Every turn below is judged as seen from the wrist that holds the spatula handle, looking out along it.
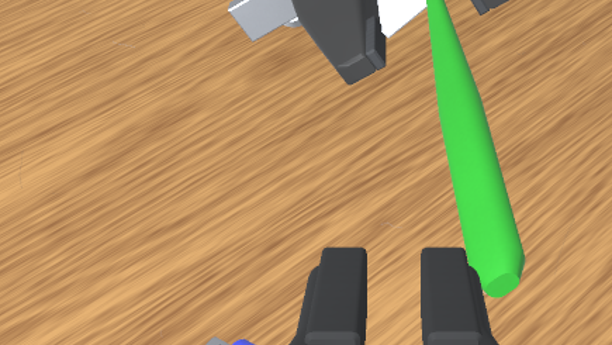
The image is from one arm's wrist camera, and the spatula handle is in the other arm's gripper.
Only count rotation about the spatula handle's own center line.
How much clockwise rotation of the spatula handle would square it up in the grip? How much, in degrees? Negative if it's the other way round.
-10
